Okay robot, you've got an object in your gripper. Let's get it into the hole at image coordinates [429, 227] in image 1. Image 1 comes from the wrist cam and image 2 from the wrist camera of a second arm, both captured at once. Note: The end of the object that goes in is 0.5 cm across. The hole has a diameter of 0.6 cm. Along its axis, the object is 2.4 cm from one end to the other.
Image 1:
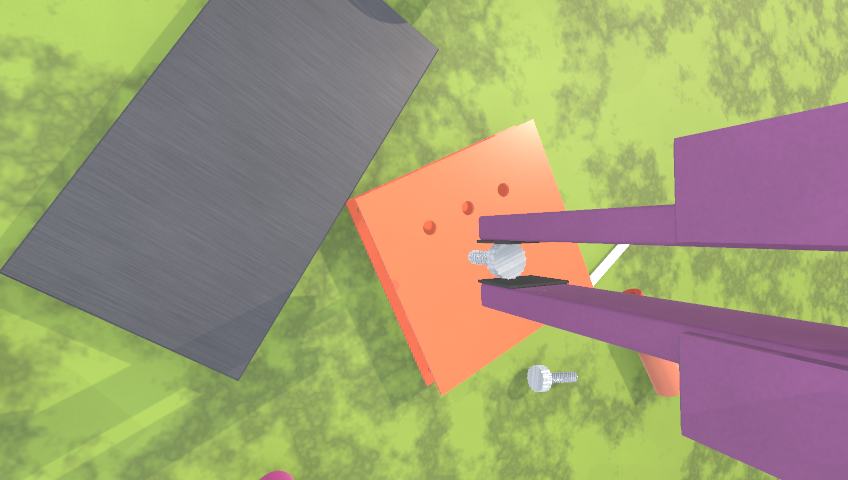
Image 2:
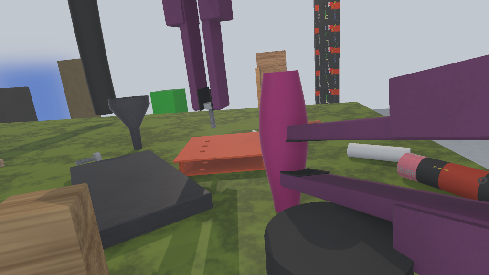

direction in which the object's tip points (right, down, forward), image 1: [-0.37, 0.00, 0.93]
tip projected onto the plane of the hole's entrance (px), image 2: (216, 149)
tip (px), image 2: (213, 127)
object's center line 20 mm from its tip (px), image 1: (504, 259)
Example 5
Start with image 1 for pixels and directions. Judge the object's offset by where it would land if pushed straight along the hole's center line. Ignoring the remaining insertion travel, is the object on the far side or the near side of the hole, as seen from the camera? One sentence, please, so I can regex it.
It is on the far side.
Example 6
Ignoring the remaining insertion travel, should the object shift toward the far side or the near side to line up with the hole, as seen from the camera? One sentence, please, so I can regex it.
It should shift toward the near side.
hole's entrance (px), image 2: (202, 151)
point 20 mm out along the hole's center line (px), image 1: (455, 226)
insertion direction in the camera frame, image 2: [0.08, 0.97, 0.24]
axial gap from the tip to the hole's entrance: 21.5 mm
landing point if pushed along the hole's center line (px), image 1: (445, 254)
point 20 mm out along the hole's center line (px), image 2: (199, 131)
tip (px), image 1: (473, 257)
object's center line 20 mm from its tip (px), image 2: (210, 106)
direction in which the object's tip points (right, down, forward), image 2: [0.10, 0.95, 0.29]
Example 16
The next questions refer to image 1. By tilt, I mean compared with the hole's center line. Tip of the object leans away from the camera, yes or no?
Yes
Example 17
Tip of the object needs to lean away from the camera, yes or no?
No
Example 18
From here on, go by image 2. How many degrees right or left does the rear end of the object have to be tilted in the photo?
1.5° right.
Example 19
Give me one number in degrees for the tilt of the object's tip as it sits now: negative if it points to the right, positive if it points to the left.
-1.5°
